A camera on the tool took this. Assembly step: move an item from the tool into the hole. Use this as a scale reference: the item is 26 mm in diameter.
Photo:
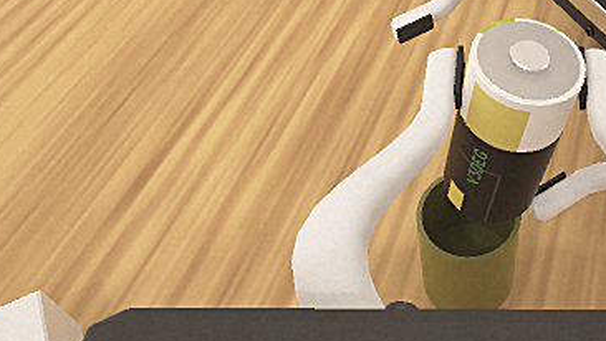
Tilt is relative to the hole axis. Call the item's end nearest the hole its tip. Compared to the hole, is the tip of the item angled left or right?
Left.
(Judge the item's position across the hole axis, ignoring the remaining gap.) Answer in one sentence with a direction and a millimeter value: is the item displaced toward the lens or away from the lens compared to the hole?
It is displaced 2.9 mm away from the lens.
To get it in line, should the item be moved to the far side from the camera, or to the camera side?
To the camera side, 2.9 mm.
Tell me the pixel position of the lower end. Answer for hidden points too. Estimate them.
[490, 180]
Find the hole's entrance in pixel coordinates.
[469, 213]
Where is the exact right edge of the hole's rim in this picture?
[516, 213]
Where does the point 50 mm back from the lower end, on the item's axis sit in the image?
[529, 58]
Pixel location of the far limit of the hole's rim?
[470, 173]
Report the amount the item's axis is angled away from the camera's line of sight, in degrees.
34°
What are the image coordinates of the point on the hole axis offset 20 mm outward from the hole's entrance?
[469, 174]
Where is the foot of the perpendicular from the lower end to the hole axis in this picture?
[469, 189]
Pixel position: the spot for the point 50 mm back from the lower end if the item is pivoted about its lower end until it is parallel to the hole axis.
[496, 54]
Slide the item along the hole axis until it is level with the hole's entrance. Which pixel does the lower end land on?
[488, 204]
